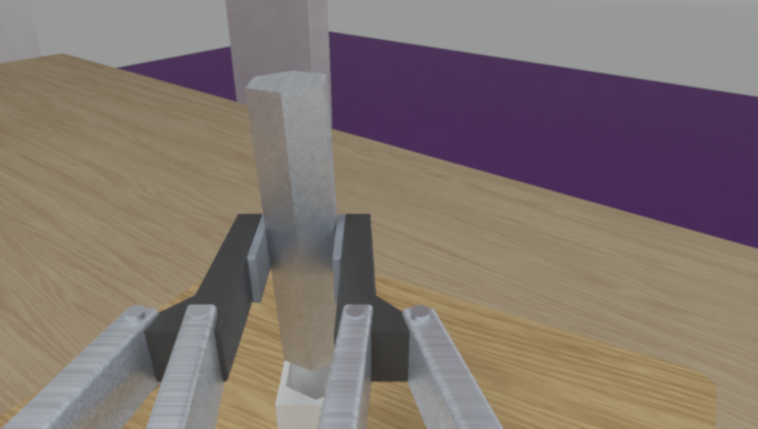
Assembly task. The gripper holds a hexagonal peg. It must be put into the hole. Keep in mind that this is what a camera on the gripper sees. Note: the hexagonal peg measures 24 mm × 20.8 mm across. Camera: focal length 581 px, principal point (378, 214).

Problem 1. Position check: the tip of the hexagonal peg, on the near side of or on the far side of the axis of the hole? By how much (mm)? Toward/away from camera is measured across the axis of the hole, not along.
1.0 mm to the far side
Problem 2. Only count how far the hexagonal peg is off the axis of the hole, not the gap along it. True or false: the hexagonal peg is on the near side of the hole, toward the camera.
False
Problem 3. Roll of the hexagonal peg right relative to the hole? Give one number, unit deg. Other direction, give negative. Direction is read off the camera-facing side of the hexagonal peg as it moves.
0
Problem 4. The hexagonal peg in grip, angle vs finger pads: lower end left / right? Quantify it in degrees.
2° right
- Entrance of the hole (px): (319, 373)
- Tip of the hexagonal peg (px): (316, 347)
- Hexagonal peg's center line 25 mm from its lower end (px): (309, 288)
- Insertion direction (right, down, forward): [0.00, 0.89, 0.46]
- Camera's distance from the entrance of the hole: 21.6 cm
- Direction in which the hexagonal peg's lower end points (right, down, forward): [0.04, 0.89, 0.46]
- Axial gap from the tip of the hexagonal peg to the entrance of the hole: 10.9 mm
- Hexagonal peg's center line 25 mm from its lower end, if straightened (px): (312, 288)
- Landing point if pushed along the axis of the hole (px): (317, 371)
